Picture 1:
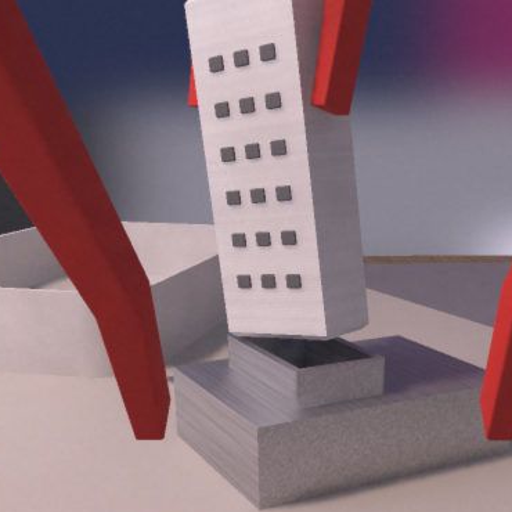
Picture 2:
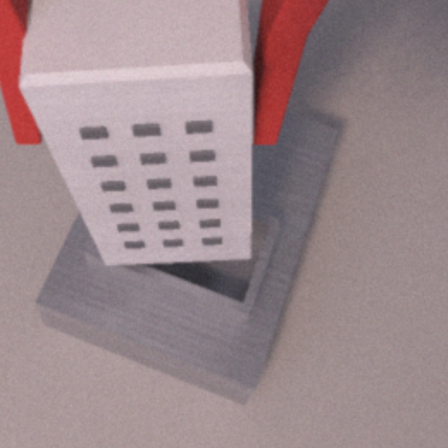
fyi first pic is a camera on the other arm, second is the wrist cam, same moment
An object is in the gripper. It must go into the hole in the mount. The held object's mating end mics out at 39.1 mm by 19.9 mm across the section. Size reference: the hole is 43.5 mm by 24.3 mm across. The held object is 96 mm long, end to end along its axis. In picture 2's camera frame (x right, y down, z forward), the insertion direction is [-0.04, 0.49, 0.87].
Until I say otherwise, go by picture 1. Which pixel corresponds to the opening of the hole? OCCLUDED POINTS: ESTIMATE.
x=302, y=345
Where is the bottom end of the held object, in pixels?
x=298, y=332
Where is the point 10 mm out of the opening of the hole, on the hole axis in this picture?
x=302, y=312
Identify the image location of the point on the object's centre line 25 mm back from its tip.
x=288, y=248
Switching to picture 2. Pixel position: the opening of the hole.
x=183, y=235
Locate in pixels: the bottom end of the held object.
x=177, y=229
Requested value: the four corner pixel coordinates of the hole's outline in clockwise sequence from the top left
x=128, y=172, x=270, y=224, x=243, y=303, x=94, y=246
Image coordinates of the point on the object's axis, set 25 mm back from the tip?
x=169, y=192
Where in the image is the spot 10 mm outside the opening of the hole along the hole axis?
x=185, y=221
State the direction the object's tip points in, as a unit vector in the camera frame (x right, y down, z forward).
[0.08, 0.48, 0.87]
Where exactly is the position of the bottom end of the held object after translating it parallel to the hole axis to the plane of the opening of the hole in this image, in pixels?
x=177, y=234
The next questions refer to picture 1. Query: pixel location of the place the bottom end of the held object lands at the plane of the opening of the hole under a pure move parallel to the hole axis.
x=298, y=344
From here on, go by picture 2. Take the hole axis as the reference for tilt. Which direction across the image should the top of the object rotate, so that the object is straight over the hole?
Right
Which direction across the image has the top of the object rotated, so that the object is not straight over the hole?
Left
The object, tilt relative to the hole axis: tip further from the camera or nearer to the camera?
Further
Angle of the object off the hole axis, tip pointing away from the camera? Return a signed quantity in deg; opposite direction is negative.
+2
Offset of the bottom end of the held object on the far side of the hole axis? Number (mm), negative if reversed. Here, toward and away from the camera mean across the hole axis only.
0.0
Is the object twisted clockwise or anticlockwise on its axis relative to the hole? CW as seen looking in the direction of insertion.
Anticlockwise
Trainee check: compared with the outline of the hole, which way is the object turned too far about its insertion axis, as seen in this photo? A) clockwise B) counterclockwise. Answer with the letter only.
B
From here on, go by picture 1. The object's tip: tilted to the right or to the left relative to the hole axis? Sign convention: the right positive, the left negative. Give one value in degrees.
+6
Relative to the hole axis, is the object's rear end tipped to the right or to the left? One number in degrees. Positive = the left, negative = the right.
+6
